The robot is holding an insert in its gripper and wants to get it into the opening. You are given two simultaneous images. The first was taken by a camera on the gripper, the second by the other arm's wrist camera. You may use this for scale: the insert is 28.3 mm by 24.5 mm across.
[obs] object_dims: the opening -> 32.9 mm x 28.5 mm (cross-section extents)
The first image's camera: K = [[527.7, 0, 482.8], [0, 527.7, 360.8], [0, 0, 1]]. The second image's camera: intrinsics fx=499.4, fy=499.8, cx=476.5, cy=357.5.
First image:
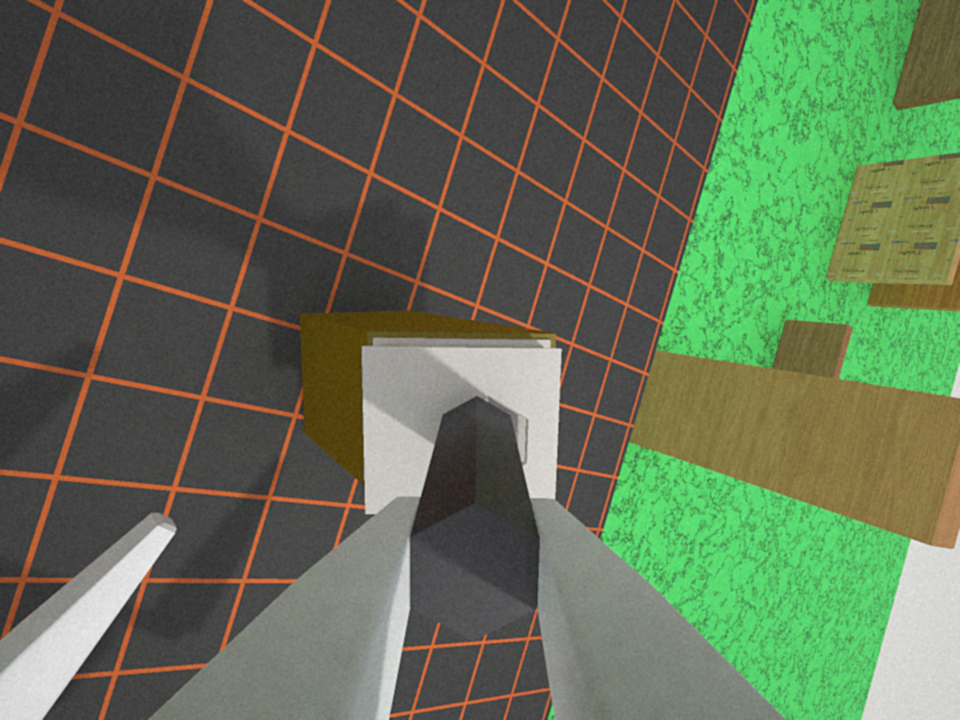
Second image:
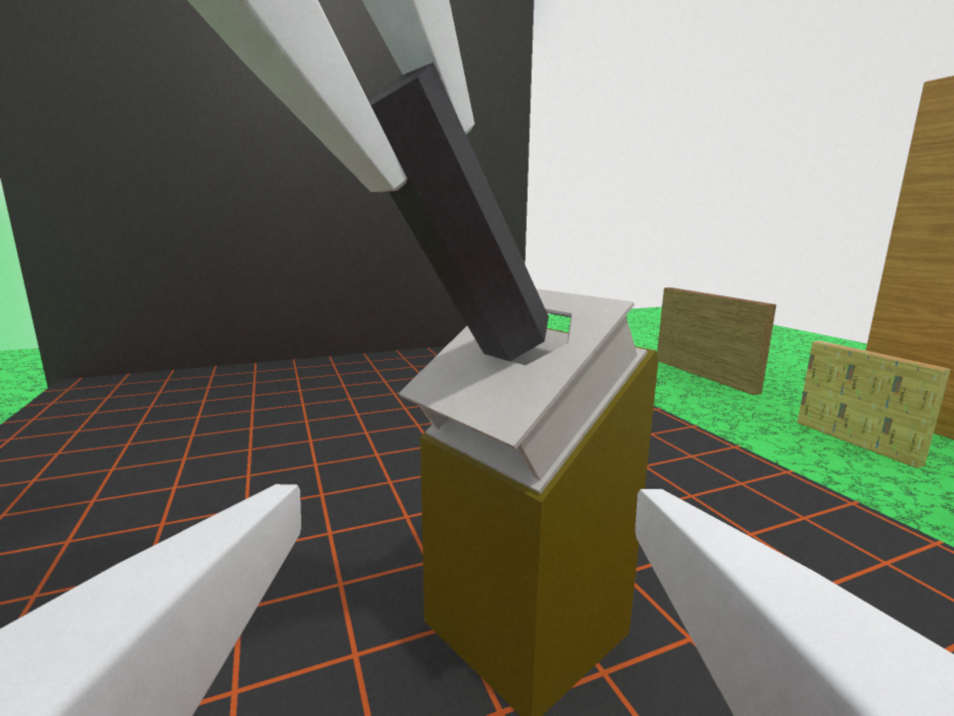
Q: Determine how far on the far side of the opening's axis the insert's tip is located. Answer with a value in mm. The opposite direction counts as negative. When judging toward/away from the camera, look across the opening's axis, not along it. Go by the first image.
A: -4

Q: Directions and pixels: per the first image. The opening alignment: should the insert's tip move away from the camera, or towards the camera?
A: away

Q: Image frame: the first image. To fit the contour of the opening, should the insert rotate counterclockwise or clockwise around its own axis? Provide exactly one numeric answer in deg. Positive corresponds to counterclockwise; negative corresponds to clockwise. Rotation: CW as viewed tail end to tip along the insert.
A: 0.0

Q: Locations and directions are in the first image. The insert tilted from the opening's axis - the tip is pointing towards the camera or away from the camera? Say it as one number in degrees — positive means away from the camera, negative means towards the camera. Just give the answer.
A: 1.2

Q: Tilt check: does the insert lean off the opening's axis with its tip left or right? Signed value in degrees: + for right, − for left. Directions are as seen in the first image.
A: 1.7

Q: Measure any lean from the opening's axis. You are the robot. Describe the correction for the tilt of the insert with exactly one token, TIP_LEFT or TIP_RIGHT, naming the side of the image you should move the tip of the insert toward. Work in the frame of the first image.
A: TIP_LEFT

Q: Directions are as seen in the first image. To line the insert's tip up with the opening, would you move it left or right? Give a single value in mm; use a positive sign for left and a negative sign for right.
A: -4
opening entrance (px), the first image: (487, 441)
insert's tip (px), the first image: (476, 433)
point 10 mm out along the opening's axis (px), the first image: (488, 450)
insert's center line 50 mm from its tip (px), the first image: (475, 487)
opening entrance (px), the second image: (531, 334)
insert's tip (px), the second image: (516, 335)
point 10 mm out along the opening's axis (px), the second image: (522, 314)
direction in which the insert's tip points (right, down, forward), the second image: [0.42, 0.71, 0.56]
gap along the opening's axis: 2 mm
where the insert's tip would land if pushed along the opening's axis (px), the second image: (518, 340)
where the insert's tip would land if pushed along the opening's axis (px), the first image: (476, 431)
